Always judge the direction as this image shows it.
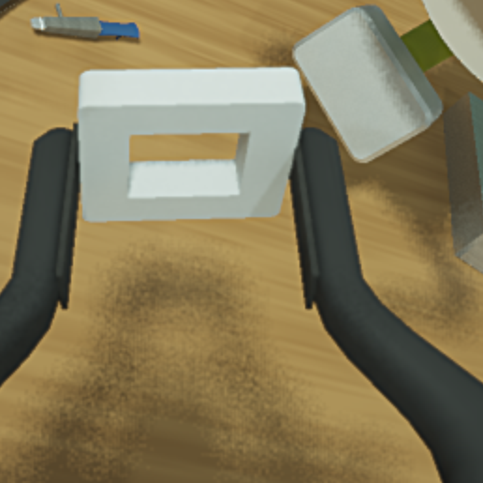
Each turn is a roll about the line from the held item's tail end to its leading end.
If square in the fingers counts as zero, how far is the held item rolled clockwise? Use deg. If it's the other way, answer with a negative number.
+2.7
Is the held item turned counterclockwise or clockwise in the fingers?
clockwise
